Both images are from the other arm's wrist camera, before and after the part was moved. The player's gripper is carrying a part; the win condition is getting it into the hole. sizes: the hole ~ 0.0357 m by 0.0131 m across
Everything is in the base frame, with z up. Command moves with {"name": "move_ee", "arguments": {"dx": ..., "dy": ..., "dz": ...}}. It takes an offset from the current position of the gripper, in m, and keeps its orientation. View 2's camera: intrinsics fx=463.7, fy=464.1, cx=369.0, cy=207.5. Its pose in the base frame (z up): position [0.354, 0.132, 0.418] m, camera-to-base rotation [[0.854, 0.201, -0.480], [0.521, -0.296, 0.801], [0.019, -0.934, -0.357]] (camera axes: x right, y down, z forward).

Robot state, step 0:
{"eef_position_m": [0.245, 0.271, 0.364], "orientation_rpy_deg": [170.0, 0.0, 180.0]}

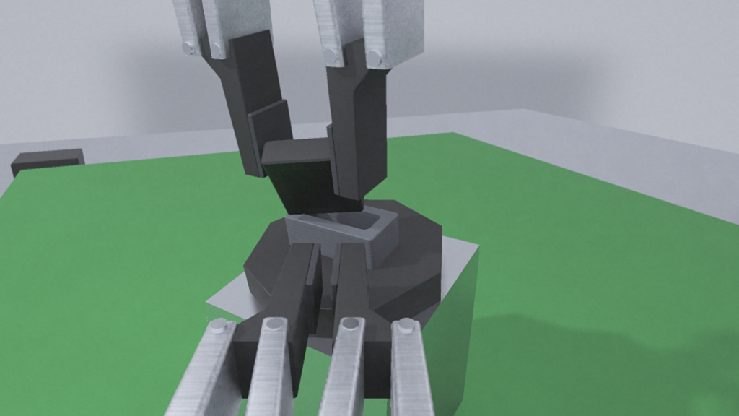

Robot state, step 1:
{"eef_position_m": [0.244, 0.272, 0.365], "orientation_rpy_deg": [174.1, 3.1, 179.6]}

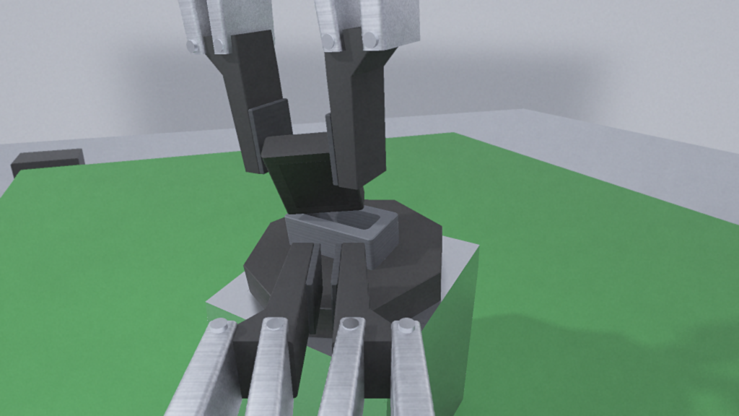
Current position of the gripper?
[0.244, 0.272, 0.365]
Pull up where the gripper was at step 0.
[0.245, 0.271, 0.364]
